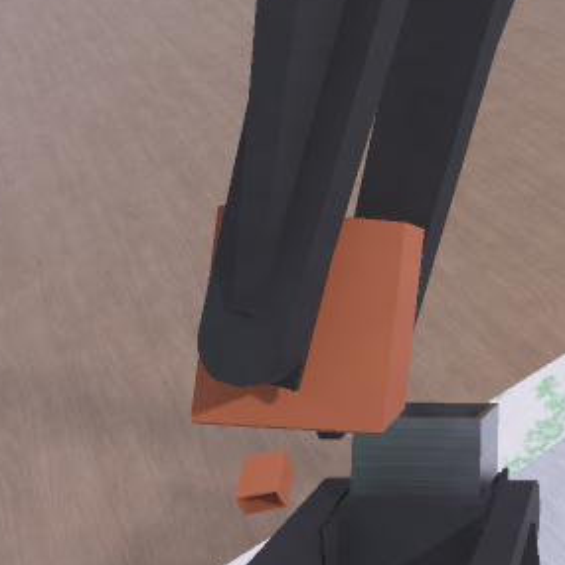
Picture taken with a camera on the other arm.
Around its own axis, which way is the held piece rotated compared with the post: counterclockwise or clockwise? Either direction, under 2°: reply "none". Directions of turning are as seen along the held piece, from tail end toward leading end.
Counterclockwise
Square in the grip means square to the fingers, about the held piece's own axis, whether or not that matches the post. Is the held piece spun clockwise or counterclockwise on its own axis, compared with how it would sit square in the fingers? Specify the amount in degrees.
Counterclockwise, 18°
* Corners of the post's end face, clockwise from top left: (352, 417), (383, 401), (498, 403), (481, 419)
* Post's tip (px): (429, 410)
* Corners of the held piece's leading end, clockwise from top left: (189, 424), (242, 400), (404, 410), (381, 435)
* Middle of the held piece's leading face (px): (307, 416)
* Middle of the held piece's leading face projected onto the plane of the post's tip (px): (307, 424)
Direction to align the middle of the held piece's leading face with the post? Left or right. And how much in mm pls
Right, 15.4 mm
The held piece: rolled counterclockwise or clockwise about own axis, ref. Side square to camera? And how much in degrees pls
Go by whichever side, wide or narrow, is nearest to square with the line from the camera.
Clockwise, 15°
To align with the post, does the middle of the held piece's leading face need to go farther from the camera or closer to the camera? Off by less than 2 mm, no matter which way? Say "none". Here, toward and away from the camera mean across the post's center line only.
Farther
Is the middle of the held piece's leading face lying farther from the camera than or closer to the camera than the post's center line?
Closer
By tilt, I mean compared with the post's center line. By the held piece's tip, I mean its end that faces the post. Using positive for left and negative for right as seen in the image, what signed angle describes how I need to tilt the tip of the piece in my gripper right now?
-5°
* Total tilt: 5°
